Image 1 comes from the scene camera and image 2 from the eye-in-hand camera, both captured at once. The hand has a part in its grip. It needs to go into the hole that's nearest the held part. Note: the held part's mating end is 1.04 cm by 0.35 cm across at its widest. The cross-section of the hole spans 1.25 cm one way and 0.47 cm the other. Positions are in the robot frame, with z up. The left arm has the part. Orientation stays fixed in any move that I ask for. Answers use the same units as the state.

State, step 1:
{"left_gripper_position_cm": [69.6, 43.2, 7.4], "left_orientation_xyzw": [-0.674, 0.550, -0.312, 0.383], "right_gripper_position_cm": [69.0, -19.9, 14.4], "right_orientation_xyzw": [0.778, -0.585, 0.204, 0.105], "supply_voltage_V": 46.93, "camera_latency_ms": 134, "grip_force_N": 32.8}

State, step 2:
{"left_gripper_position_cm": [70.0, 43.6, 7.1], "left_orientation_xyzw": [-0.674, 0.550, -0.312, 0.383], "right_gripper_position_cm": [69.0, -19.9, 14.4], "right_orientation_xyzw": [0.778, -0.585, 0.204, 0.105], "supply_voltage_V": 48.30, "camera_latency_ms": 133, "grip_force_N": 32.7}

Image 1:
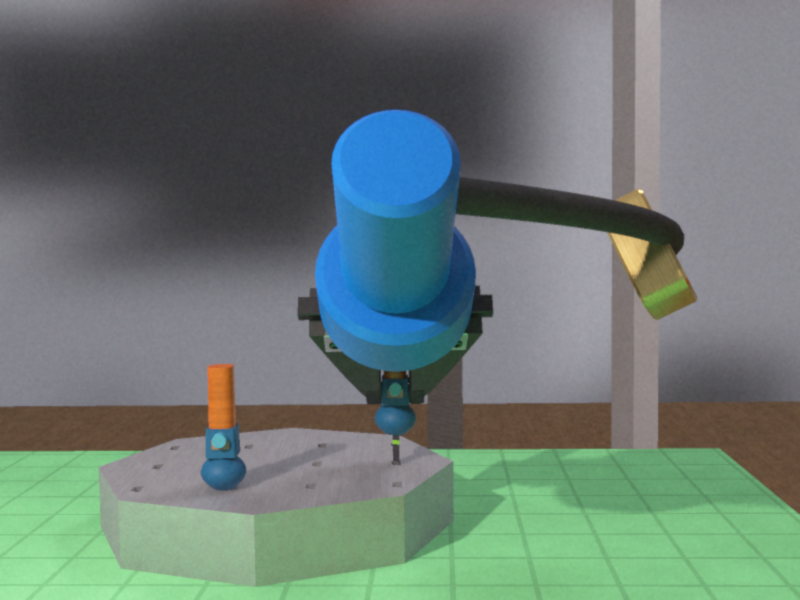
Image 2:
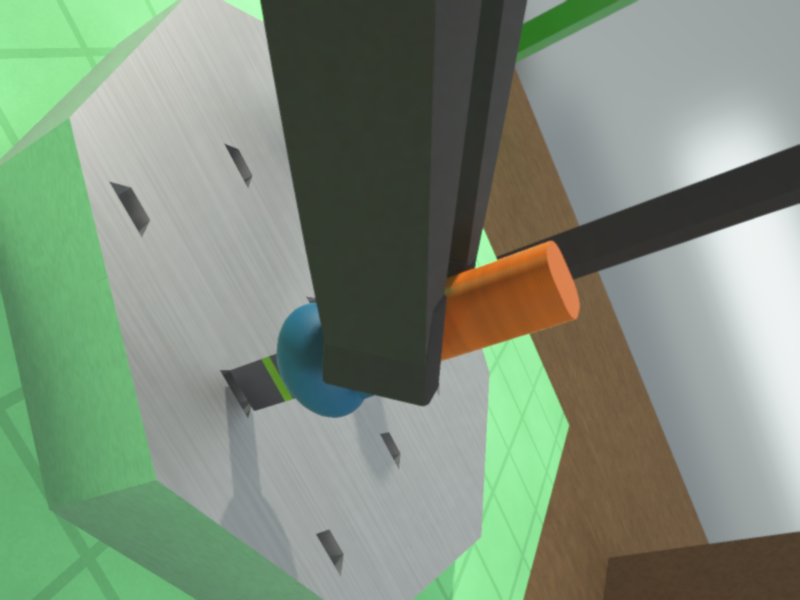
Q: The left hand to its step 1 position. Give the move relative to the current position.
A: [-0.4, -0.4, 0.3]

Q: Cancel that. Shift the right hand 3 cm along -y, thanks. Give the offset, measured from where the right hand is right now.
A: [0.0, -3.0, 0.0]

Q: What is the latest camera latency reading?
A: 133 ms
